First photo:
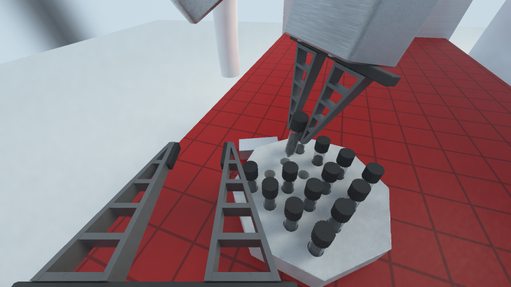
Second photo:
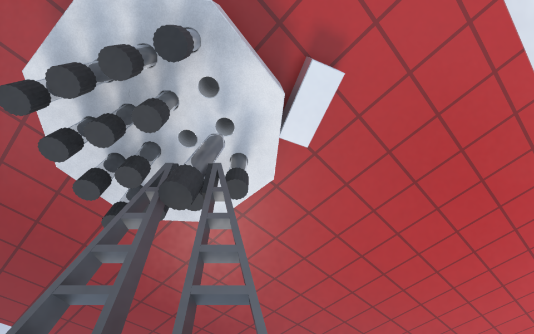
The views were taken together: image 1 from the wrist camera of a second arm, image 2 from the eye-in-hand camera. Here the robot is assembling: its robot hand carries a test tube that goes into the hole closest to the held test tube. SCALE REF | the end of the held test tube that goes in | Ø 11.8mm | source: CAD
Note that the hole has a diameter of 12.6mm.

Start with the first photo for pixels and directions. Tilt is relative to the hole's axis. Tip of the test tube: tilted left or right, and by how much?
Left by 6°
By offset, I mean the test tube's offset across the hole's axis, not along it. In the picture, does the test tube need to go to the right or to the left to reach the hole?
It needs to go to the left.
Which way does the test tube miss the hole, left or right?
right
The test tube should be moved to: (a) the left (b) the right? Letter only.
a
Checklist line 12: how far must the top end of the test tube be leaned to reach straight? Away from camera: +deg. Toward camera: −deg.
8°
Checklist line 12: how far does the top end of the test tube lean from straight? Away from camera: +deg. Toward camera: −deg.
-8°
